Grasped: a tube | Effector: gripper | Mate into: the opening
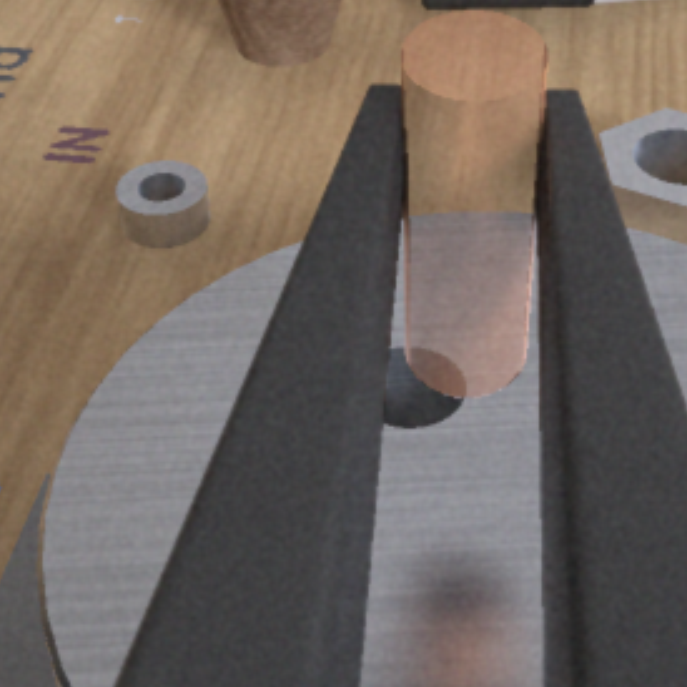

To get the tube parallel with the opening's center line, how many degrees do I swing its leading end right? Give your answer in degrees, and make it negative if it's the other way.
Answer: 0
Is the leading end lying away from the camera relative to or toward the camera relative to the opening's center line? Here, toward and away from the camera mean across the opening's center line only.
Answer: toward
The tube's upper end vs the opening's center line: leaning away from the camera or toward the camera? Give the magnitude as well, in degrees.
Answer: toward, 7°
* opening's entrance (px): (408, 386)
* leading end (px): (465, 354)
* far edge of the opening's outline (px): (410, 346)
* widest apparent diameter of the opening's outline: 116 px
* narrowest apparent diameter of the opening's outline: 81 px
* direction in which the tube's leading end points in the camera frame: [0.05, 0.73, 0.68]
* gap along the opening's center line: 19.5 mm
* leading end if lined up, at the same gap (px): (408, 264)
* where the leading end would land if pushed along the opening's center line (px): (461, 479)
